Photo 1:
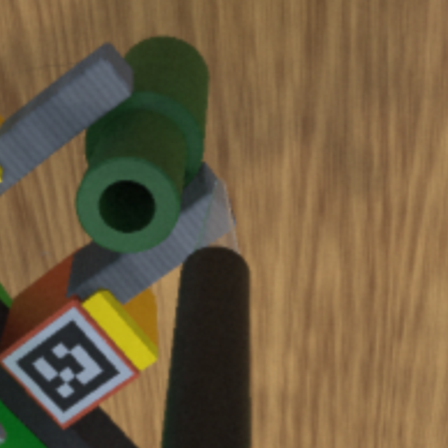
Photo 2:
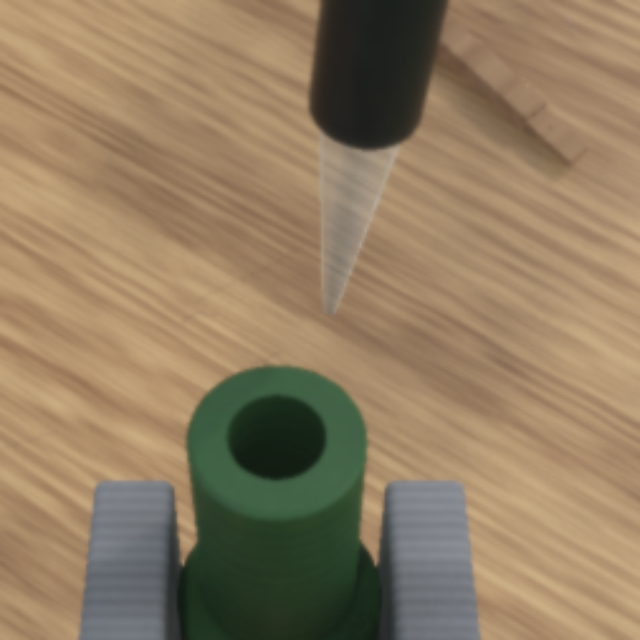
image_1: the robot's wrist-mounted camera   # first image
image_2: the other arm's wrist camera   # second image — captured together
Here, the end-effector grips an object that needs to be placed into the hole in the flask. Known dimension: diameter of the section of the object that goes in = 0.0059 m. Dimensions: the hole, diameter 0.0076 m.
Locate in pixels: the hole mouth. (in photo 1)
(126, 206)
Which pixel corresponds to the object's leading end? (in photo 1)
(220, 182)
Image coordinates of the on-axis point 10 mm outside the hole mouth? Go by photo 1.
(119, 234)
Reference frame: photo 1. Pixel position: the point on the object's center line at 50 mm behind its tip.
(207, 426)
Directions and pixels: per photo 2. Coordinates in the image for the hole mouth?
(276, 436)
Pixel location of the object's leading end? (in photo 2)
(329, 308)
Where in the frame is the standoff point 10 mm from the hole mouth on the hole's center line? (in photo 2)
(275, 361)
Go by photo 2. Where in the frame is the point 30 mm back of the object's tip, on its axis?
(375, 46)
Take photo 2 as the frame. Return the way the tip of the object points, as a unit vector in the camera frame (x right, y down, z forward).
[-0.07, 0.52, 0.85]
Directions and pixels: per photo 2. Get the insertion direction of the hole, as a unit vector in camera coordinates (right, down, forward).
[0.01, 0.58, 0.82]
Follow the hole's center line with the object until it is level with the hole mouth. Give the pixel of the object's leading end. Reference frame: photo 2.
(329, 310)
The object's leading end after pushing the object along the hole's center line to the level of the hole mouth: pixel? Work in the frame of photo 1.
(220, 181)
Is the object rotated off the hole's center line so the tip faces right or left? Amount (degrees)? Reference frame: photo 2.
Left, 4.3°
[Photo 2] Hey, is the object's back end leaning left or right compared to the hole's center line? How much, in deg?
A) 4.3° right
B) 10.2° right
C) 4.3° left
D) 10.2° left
A
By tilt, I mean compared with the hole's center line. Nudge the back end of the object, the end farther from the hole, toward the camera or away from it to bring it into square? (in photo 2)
Away from it
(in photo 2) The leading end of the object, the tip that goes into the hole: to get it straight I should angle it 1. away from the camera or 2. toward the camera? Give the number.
2
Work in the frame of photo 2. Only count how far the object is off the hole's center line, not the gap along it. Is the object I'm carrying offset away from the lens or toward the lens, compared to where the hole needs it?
It's offset away from the lens.
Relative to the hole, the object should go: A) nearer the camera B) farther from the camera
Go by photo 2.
A
